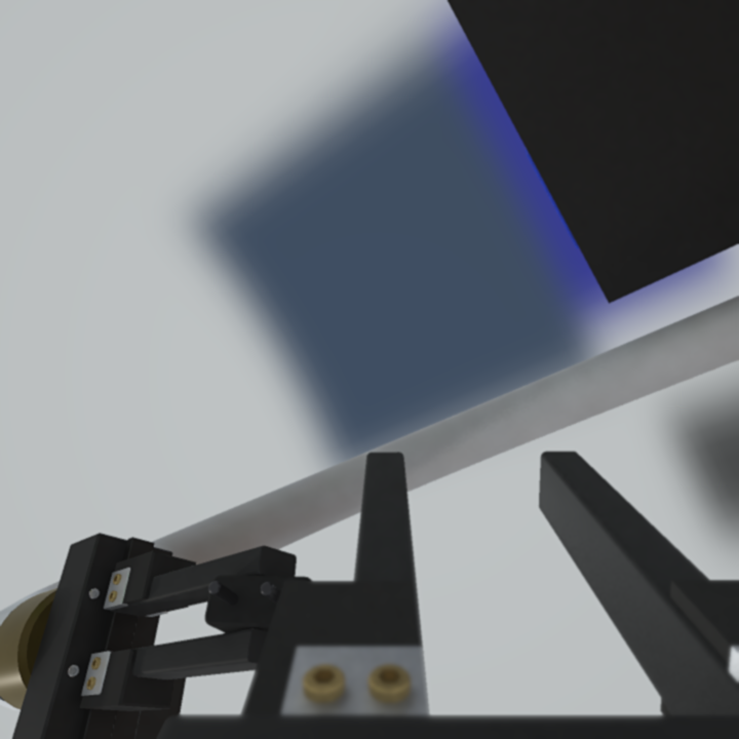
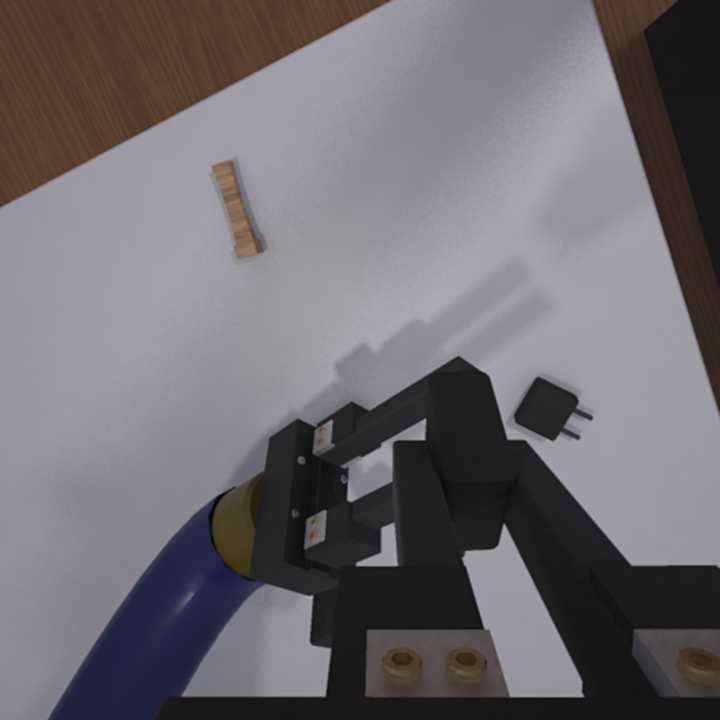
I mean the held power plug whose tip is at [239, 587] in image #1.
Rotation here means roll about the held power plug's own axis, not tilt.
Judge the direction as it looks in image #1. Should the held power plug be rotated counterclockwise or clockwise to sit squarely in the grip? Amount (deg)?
counterclockwise, 2°
